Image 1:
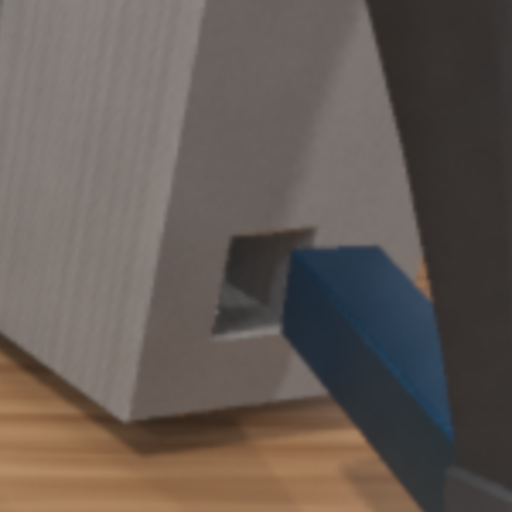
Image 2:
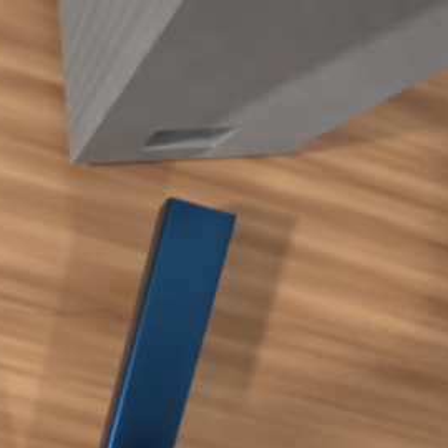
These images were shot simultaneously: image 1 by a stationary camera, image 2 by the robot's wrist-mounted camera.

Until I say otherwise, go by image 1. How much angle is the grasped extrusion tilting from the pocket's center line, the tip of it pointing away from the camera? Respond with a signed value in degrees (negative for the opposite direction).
16

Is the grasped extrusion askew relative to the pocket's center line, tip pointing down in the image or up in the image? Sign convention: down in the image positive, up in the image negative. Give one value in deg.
-9

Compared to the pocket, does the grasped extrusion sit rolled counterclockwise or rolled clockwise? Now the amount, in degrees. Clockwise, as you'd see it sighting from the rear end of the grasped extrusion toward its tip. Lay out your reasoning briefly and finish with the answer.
Across its tip, its midline runs from (285, 293) to (376, 288)
Matched to the pocket, that would run from (285, 289) to (375, 292)
So it's rolled about 5° counterclockwise
Final answer: Counterclockwise, 5 deg

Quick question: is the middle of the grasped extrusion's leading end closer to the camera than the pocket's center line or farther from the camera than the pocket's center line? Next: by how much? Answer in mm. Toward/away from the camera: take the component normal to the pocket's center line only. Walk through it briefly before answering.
Image 1: tip at (330, 290), pocket at (266, 283)
Image 2: tip at (196, 211), pocket at (188, 139)
Let g be the gap along the axis, d the offset away from image 1's camera, and s the offset downward in image 1
s ≈ -2.9 mm
In image 1 it looks 6.1 mm out along the axis: 0.7 g + 0.71 d = 6.1
In image 2 it looks 9.8 mm out along the axis: 0.98 g + 0.14 d + 0.14 s = 9.8
Solving: g = 10.7 mm, d = -2.0 mm
Final answer: Closer, 2.0 mm

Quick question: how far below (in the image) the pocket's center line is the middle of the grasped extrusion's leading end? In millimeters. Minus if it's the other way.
-2.9

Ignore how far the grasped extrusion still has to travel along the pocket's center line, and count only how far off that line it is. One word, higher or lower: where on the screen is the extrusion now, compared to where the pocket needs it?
higher
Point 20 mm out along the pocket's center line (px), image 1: (382, 354)
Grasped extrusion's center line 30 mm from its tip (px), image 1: (435, 412)
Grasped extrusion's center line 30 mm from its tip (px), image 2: (144, 411)
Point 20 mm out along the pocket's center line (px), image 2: (194, 279)
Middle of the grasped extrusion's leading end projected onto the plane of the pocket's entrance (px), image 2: (193, 133)
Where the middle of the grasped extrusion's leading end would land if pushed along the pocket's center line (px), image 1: (270, 254)
